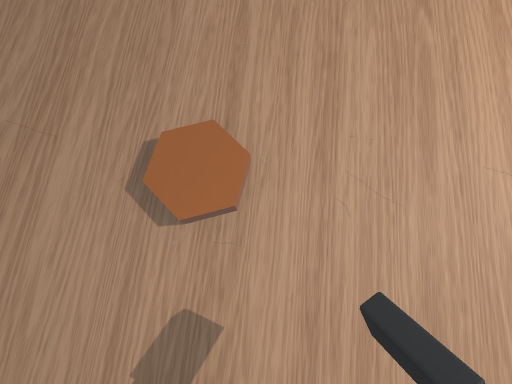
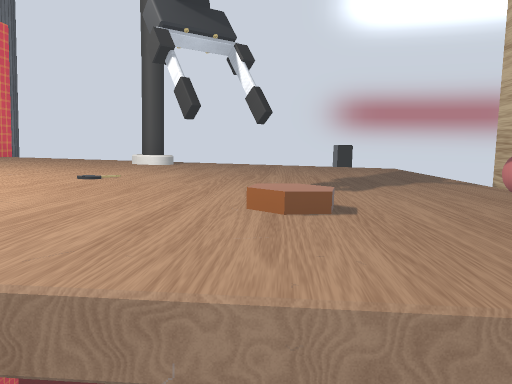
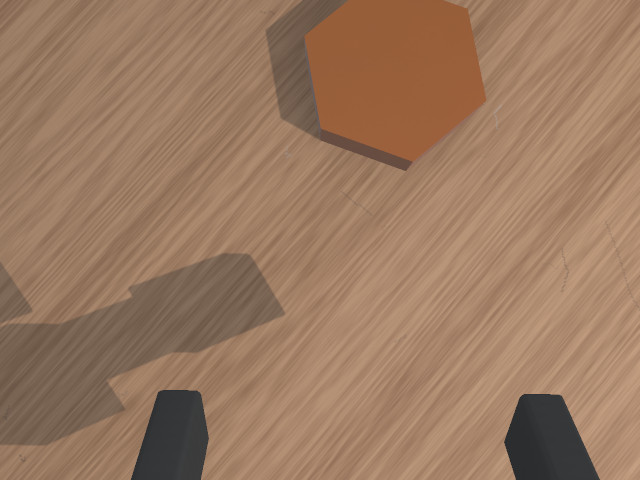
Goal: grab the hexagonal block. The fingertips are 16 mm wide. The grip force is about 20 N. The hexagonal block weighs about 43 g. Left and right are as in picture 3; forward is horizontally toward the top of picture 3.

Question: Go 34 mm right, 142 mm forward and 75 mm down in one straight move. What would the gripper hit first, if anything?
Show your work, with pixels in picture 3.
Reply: Path of the gripper's tip: [358, 417] to [427, 2]
Height above the table: 72 mm to -3 mm
After 119 mm, a finger hits the hexagonal block at [313, 89].
Answer: The hexagonal block
